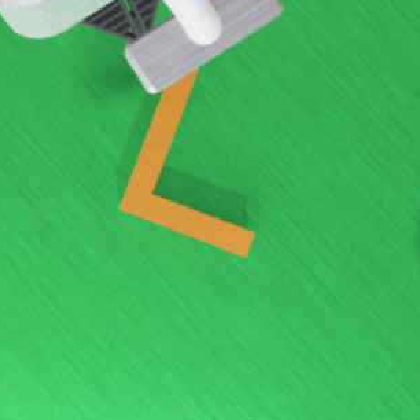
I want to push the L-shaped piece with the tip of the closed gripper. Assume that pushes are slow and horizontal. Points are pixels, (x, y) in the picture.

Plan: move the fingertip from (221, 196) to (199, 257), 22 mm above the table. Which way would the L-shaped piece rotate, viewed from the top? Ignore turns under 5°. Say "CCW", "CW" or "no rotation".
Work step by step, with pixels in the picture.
In the picture, it goes mostly down.
The center of mass is at (176, 160).
The push's line passes right of the center of mass.
Pushing down, right of the center of mass, turns it clockwise.
Answer: CW
